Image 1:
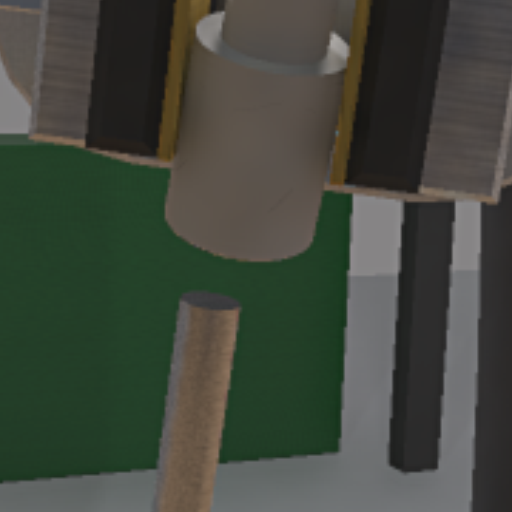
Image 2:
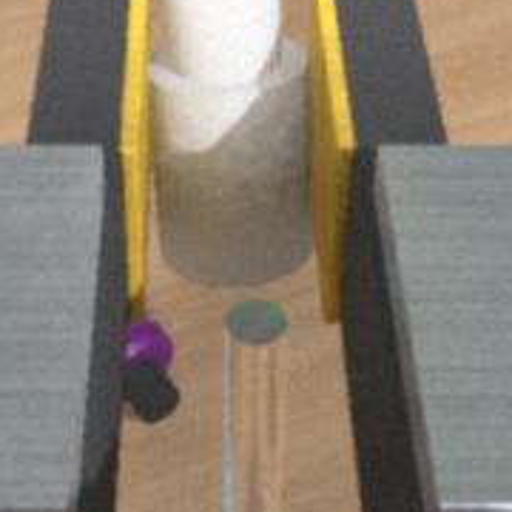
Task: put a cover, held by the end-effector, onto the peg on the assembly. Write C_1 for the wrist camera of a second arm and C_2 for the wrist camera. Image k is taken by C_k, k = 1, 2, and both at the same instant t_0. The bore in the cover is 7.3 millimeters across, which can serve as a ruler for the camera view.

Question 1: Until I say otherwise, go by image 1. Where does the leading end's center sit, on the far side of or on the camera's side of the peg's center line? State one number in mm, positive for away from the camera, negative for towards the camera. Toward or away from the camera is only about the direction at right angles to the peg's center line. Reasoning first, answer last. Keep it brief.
Image 1: leading end at (238, 225), peg at (210, 300)
Image 2: leading end at (237, 246), peg at (256, 321)
Let g be the gap along the axis, d the offset away from image 1's camera, and s the offset to the right in image 1
s ≈ 2.0 mm
In image 1 it looks 8.8 mm out along the axis: 0.96 g + 0.28 d = 8.8
In image 2 it looks 8.0 mm out along the axis: 0.69 g - 0.72 d - 0.07 s = 8.0
Solving: g = 9.7 mm, d = -2.0 mm
Final answer: -2.0

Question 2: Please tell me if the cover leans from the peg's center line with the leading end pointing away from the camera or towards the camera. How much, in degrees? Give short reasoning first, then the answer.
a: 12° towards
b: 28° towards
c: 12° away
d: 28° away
If it were straight, the cover would be seen about 76° from end-on
It's seen about 64° from end-on
Its rear end leans 76 - 64 = 12° towards the camera, so its leading end points away from the camera
Final answer: c

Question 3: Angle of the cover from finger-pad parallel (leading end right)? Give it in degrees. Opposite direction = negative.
-4

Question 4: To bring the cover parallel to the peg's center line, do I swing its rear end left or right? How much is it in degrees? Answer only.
Left, 3°

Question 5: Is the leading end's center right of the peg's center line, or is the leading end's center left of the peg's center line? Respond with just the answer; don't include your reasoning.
Right

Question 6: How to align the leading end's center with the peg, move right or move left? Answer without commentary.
Left
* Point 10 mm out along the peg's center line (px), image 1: (222, 217)
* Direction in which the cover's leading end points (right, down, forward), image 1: [-0.16, 0.81, 0.57]
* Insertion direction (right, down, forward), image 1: [-0.13, 0.92, 0.38]
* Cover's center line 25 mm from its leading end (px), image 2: (223, 35)
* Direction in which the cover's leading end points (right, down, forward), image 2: [0.07, 0.94, 0.33]
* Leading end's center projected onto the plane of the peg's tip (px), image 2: (237, 310)
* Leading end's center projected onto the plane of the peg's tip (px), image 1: (226, 307)
